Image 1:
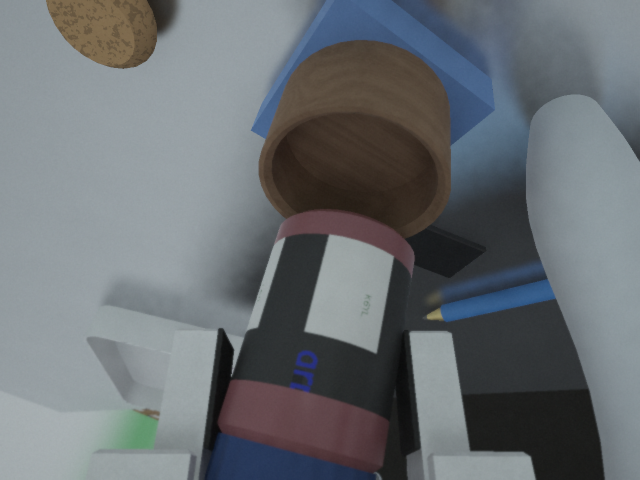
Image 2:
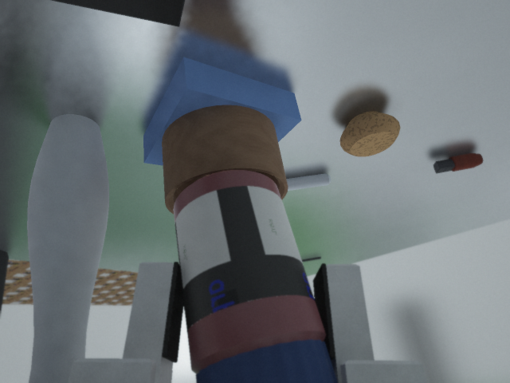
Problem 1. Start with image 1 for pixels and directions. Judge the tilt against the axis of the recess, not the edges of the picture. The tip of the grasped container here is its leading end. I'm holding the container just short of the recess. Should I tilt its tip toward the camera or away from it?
Away from the camera.
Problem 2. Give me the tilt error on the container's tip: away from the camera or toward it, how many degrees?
Toward the camera, 9.9°
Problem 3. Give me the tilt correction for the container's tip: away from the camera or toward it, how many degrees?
Away from the camera, 9.9°
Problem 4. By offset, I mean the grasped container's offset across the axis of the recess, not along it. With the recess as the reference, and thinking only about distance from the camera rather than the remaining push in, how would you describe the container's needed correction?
Closer to the camera
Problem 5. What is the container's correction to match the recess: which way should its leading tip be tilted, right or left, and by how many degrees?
Left, 3.4 degrees
